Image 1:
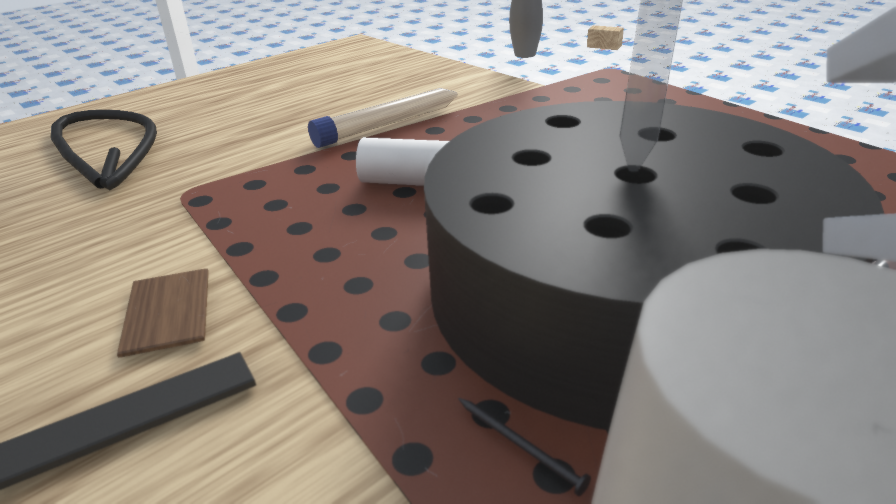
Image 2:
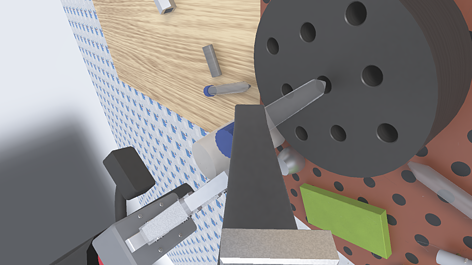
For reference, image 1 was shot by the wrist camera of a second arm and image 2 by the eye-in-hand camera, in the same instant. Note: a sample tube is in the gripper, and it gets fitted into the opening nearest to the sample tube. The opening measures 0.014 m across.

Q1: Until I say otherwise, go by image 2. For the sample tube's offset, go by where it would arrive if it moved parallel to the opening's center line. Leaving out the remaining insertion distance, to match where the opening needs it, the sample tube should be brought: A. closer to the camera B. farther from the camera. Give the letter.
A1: B

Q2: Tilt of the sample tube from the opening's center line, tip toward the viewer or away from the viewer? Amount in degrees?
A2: 10° away

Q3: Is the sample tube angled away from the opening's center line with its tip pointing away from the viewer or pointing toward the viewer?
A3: away

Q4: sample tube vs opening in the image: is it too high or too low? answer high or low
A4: high

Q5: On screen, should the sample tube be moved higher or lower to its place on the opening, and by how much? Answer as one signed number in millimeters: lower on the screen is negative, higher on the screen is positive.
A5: -1 mm
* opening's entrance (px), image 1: (635, 174)
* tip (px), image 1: (633, 170)
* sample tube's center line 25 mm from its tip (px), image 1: (644, 101)
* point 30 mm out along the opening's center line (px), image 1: (646, 93)
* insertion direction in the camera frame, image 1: [0.04, 0.84, 0.54]
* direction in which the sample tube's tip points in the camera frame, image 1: [-0.05, 0.92, 0.40]
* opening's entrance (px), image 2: (323, 85)
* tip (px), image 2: (323, 83)
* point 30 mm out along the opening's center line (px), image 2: (295, 99)
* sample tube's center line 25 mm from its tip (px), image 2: (306, 94)
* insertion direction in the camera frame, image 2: [0.77, -0.40, 0.49]
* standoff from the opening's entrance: 0 mm
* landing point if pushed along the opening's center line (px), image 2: (324, 83)
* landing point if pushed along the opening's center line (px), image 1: (633, 171)

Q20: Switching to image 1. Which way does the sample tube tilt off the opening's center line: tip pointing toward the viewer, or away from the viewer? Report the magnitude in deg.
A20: 10° toward
